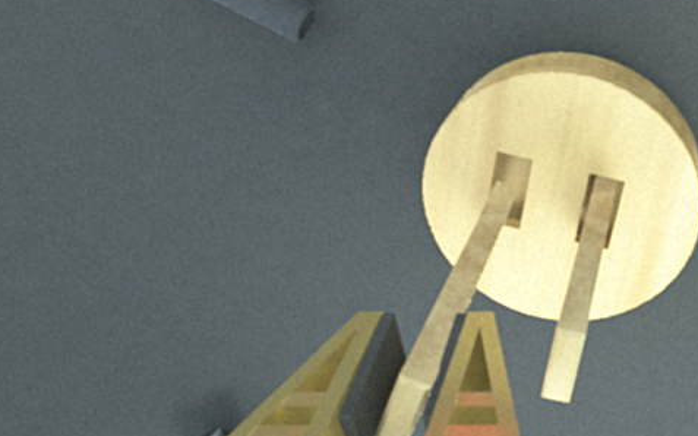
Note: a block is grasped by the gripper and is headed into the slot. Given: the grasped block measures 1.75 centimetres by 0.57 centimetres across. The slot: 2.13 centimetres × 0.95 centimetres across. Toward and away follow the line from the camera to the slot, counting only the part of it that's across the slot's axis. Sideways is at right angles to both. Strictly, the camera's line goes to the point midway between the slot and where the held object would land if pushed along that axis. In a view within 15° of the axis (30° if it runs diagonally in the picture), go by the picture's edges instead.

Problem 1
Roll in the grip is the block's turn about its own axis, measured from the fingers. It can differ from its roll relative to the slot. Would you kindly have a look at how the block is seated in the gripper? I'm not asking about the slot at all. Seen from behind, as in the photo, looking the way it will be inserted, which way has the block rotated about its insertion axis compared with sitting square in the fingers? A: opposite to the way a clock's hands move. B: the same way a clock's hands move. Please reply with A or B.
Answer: B

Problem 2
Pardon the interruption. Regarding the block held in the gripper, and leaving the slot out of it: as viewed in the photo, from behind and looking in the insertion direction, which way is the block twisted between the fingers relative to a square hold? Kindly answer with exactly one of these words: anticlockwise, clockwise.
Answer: clockwise

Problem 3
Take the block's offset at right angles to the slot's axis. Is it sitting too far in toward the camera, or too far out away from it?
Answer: Too far out away from it

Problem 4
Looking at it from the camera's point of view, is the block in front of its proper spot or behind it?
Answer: behind

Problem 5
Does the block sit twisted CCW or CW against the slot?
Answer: It sits twisted 11° CW.

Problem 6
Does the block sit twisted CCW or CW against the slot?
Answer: It sits twisted 11° CW.

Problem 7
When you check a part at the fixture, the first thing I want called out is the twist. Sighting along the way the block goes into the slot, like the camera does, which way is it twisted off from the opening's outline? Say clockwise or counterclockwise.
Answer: clockwise
